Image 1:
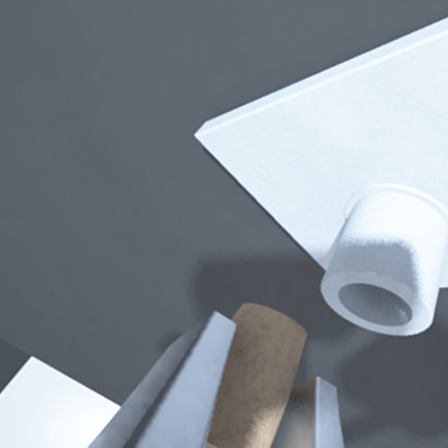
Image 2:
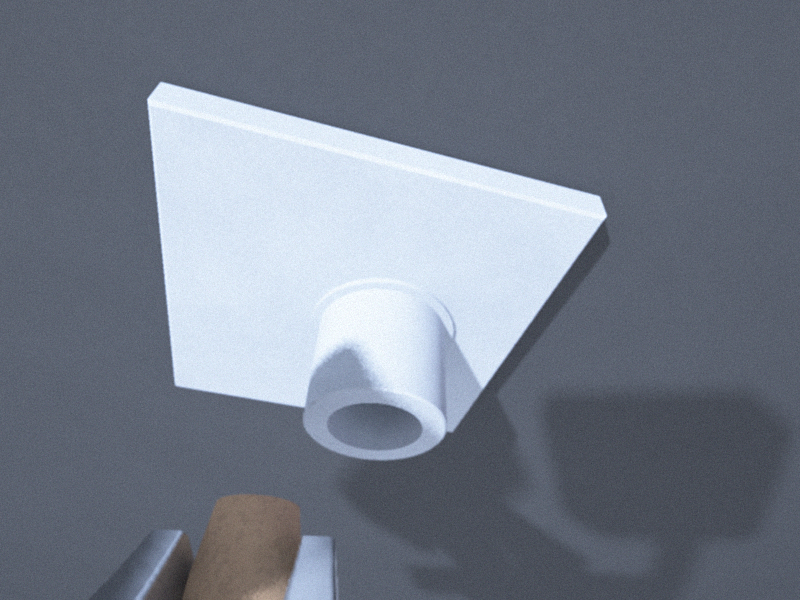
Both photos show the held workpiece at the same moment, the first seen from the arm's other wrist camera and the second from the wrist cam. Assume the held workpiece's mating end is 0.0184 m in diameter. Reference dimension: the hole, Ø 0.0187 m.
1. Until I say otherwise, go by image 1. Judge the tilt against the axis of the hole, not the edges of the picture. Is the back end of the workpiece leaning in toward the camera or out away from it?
away
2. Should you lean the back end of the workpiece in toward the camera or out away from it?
toward
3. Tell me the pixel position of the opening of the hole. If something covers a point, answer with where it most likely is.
(374, 305)
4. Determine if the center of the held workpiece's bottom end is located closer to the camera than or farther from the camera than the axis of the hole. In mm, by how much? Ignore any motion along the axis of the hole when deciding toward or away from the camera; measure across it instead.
6 mm closer
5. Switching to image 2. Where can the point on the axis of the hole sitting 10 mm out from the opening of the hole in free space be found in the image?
(370, 478)
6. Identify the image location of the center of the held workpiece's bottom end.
(258, 506)
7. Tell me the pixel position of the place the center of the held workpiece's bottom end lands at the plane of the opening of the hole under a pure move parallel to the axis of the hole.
(274, 434)
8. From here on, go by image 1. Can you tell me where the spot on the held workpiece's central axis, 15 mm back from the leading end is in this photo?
(235, 398)
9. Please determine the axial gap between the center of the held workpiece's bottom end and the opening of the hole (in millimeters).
14
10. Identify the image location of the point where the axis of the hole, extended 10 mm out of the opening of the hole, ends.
(362, 346)
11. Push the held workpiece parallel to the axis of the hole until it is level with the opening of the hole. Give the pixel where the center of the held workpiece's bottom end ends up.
(301, 263)
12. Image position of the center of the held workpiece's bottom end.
(273, 321)
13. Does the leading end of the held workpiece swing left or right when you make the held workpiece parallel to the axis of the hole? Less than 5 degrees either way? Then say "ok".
ok
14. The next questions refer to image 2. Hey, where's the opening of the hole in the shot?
(374, 428)
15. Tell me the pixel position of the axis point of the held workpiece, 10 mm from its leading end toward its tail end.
(248, 567)
